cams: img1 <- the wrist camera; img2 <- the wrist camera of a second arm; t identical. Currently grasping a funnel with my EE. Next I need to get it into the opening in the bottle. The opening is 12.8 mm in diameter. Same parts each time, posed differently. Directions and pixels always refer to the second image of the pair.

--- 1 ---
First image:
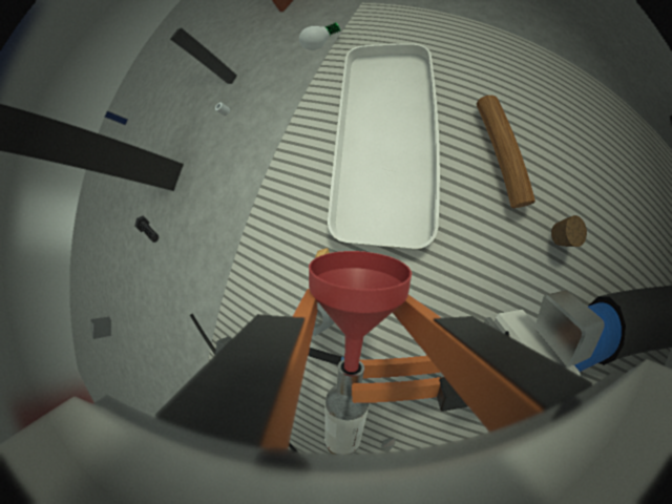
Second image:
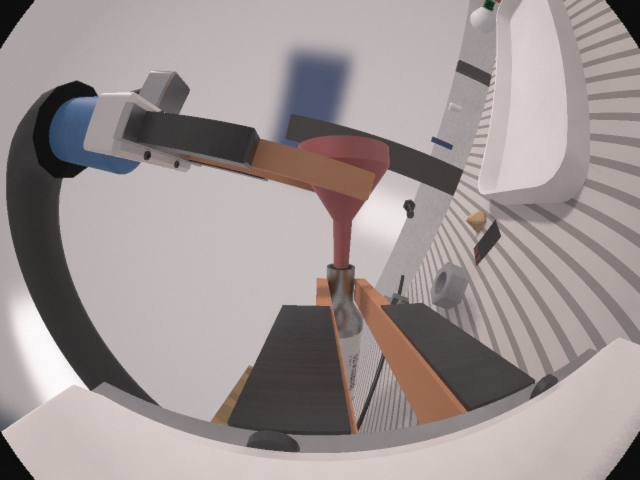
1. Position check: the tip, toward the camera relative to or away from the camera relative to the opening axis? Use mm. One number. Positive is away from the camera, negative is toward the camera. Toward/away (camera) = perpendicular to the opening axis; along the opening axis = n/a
0.0

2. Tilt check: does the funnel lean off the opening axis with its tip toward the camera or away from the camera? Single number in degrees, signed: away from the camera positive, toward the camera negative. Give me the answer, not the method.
0
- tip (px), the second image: [341, 266]
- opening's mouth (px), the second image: [341, 266]

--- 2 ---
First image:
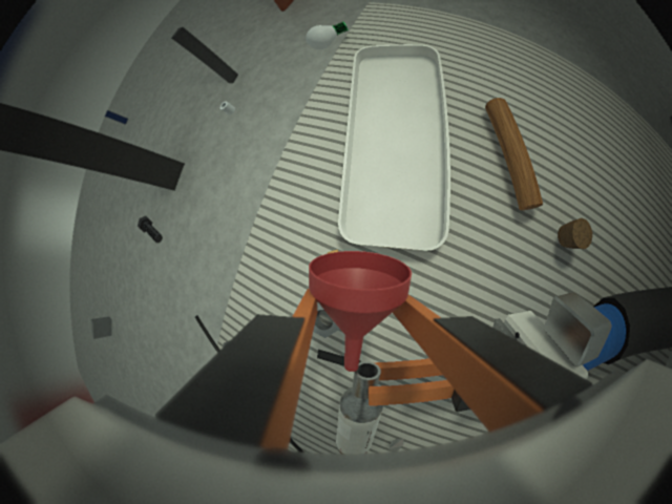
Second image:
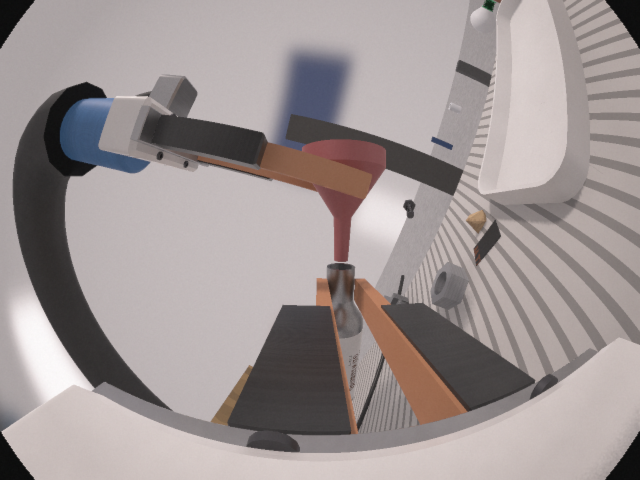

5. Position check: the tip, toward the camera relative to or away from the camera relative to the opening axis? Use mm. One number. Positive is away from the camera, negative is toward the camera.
9.8

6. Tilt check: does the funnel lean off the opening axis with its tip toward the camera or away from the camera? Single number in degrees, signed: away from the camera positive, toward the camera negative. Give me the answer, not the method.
0
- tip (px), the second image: [341, 260]
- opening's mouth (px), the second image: [341, 266]
